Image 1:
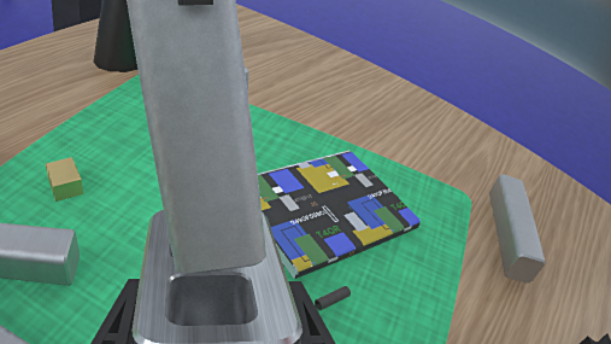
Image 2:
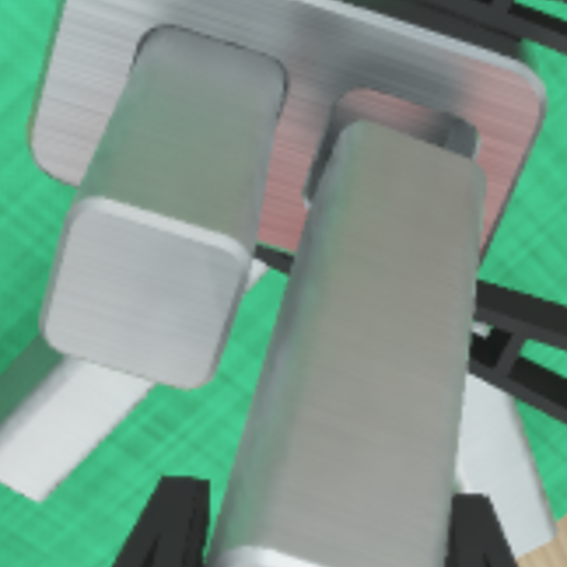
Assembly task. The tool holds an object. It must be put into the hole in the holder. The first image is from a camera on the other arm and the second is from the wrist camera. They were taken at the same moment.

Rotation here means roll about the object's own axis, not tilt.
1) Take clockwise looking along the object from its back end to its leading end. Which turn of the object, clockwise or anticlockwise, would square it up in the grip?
anticlockwise

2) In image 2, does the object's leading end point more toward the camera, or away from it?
away
